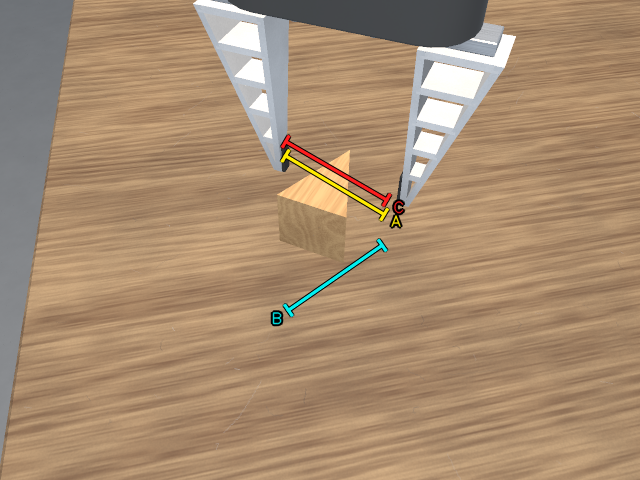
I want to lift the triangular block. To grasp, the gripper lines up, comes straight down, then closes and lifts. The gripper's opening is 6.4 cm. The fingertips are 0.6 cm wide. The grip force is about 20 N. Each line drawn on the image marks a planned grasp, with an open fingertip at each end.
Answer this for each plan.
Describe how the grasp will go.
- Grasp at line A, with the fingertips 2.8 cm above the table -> It's held firmly, and lifts cleanly.
